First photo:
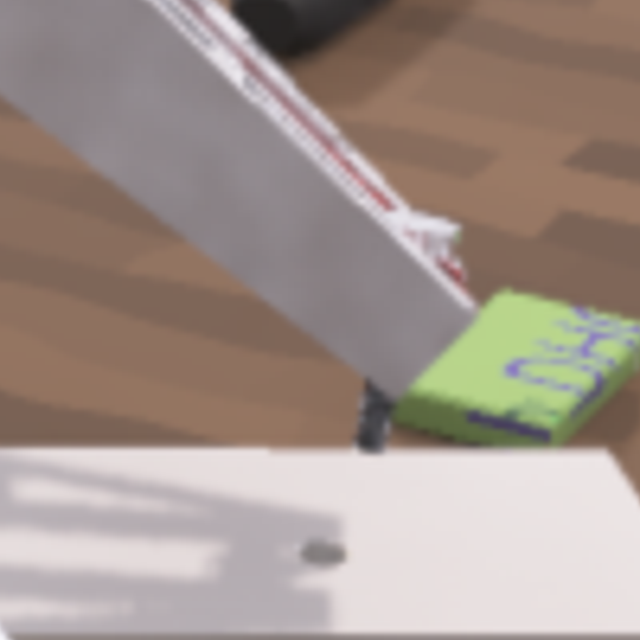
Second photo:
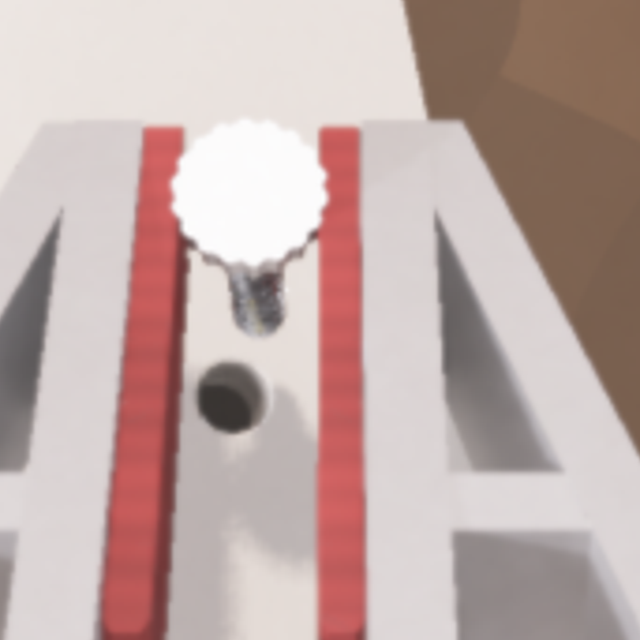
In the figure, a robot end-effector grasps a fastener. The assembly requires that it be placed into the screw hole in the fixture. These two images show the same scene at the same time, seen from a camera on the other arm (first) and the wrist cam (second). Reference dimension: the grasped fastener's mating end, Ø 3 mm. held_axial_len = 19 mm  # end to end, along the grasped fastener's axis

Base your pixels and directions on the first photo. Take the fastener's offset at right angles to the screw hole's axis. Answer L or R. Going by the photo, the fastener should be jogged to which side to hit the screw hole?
L
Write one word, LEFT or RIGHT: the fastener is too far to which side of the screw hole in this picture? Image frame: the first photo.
RIGHT
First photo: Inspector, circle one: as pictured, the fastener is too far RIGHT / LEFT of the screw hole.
Right
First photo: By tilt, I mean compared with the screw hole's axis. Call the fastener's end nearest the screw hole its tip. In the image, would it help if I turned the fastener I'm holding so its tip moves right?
Yes
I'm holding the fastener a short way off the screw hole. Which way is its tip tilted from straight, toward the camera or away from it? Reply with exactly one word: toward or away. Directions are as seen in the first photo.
toward
